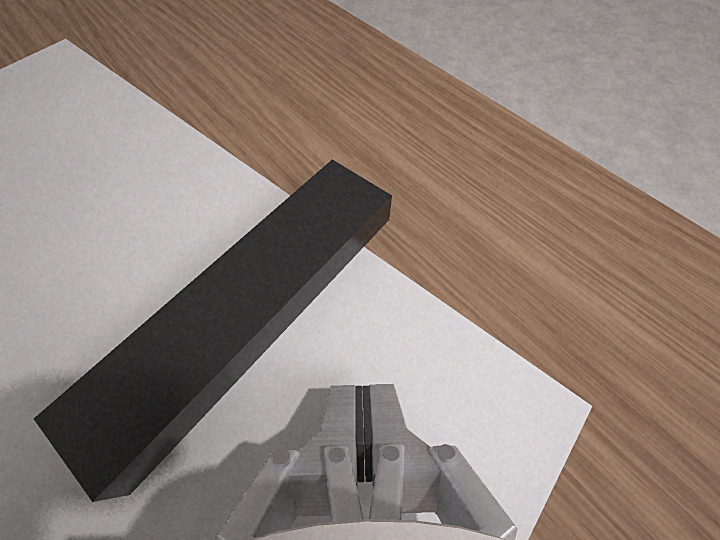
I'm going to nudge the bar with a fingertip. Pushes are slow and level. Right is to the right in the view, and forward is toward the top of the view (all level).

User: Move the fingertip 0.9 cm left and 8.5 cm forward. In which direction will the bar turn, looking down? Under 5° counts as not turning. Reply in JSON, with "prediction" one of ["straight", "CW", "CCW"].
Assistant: {"prediction": "CCW"}

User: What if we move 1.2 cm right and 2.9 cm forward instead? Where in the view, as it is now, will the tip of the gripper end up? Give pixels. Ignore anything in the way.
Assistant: [391, 326]

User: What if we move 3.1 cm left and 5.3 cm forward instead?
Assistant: [291, 275]

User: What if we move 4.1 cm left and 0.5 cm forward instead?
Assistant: [251, 390]
